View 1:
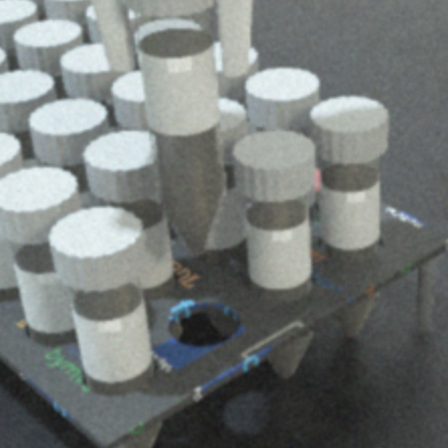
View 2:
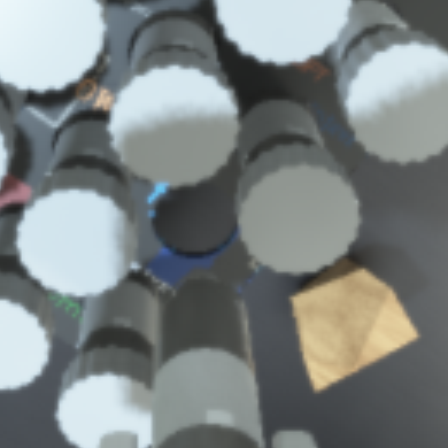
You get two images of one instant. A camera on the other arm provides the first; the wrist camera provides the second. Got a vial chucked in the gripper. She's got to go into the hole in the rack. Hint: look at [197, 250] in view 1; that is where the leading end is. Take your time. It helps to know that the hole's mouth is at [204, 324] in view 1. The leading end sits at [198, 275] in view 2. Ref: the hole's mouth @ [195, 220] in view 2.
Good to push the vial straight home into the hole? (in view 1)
Yes. It's lined up and straight, so push it straight in.
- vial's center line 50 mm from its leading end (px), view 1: [178, 64]
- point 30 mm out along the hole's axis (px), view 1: [194, 228]
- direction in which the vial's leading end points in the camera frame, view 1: [0.02, 0.81, 0.58]
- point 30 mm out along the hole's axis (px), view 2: [198, 292]
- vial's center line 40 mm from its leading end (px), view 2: [205, 403]
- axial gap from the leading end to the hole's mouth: 23 mm
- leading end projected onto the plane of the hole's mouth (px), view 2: [196, 221]
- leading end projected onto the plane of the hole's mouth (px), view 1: [205, 324]

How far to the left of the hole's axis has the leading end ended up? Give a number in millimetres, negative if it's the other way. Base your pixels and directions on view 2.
0
